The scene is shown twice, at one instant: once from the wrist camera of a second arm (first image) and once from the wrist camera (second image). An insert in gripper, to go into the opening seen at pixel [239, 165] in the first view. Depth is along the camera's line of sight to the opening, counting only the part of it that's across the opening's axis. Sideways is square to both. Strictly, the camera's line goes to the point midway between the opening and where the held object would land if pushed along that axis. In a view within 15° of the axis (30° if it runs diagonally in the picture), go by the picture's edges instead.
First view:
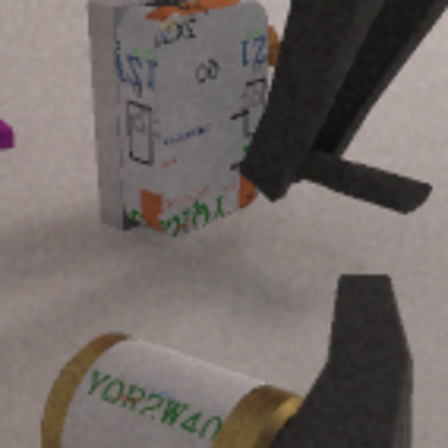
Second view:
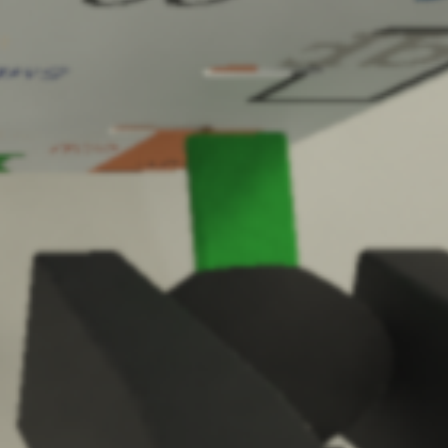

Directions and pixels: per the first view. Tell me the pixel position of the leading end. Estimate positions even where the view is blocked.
(249, 146)

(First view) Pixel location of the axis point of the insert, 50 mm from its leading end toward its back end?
(389, 190)

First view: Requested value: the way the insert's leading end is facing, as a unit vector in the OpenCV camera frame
[-0.78, -0.31, 0.55]

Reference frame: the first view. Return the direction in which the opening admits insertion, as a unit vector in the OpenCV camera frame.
[-0.78, -0.31, 0.55]

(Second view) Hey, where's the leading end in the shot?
(235, 134)

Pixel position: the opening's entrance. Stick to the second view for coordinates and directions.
(161, 129)

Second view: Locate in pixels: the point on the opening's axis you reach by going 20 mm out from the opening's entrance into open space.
(182, 397)

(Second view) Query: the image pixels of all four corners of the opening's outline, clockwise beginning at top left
(107, 132), (117, 126), (216, 126), (204, 132)

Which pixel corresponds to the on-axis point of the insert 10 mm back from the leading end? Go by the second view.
(247, 273)

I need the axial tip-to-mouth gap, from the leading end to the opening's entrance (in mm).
2 mm

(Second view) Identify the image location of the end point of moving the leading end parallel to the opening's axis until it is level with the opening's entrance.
(233, 110)

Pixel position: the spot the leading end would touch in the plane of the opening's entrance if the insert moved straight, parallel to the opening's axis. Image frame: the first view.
(245, 145)

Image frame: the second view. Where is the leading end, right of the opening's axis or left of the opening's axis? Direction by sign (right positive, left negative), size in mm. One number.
5

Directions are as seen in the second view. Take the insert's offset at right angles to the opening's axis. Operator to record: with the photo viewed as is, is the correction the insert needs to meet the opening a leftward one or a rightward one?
Leftward
